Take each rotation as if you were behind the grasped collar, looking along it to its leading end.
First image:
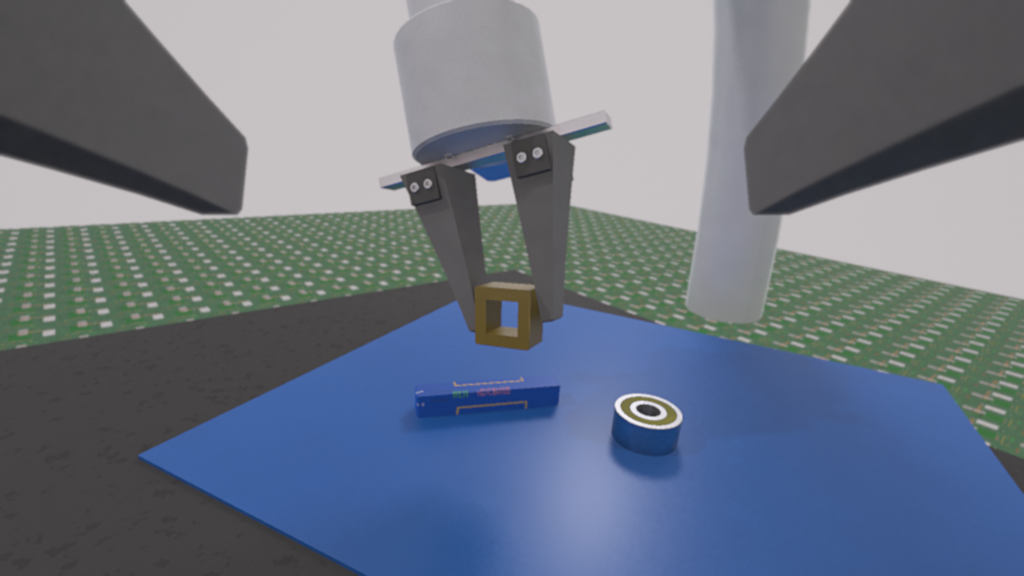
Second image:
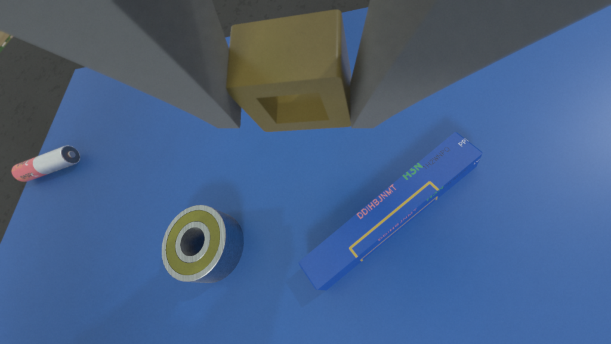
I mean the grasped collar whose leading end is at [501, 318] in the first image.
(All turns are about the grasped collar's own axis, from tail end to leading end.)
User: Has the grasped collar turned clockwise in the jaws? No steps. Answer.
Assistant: No
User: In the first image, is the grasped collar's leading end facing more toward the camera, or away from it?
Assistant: Toward
